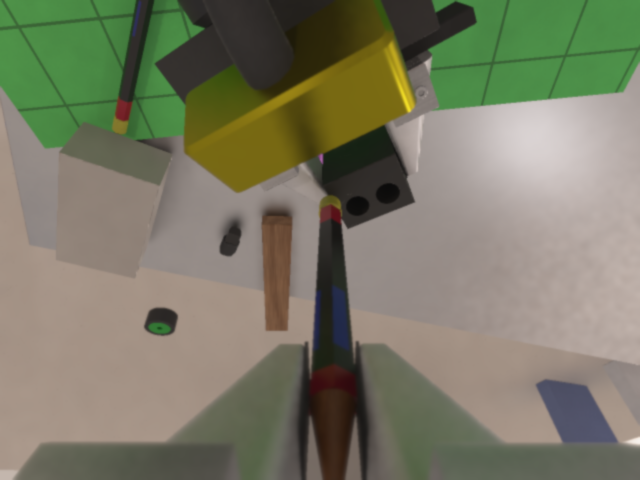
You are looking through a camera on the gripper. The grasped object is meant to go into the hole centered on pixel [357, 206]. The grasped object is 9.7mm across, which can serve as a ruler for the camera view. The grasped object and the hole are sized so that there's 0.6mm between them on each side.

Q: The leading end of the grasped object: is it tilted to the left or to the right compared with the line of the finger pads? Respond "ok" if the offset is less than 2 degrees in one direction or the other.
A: ok
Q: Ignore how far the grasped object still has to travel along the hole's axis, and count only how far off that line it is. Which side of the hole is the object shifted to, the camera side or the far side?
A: The camera side, 4.0 mm.
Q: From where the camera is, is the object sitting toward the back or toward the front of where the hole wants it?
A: front
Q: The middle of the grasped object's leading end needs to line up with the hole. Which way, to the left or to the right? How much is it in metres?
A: right, 0.0125 m
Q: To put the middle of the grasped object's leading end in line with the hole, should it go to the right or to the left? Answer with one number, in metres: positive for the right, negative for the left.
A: 0.0125
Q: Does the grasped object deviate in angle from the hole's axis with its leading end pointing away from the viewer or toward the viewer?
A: away
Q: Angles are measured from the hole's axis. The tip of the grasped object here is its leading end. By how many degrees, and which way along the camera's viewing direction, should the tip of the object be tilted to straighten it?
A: 14° toward the camera
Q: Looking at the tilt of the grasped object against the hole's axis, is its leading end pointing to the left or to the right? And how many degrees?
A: left, 1 degree
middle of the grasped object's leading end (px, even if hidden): (329, 204)
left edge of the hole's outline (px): (345, 207)
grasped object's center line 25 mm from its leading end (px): (330, 225)
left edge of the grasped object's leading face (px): (321, 205)
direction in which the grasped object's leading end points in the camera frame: [0.02, -0.41, 0.91]
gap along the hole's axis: 0.0032 m
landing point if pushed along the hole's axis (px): (329, 201)
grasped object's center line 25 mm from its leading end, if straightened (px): (330, 239)
